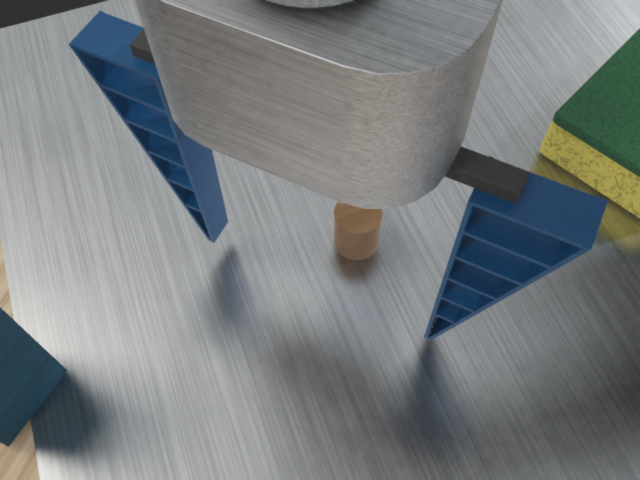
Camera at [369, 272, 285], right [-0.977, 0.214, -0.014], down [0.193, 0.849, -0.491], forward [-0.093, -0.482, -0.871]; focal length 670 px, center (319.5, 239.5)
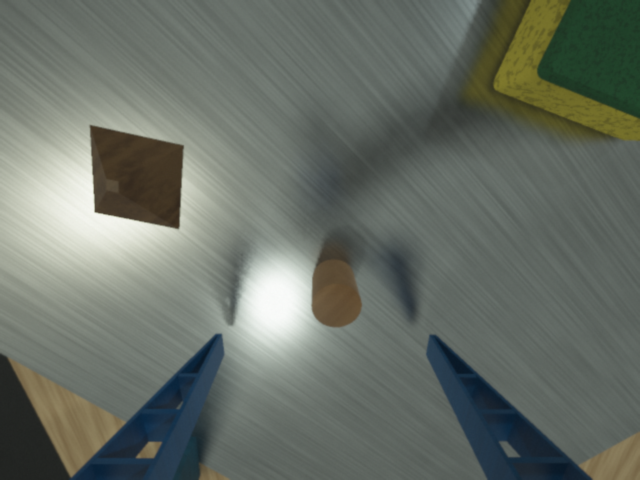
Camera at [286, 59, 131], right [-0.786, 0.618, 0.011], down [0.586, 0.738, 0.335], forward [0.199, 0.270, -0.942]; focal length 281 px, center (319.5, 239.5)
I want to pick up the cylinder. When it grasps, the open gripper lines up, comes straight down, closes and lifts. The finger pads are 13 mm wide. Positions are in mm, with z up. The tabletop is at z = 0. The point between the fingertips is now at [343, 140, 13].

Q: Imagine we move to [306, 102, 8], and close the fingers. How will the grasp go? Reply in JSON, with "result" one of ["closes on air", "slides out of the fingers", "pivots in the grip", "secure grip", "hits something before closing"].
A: {"result": "closes on air"}
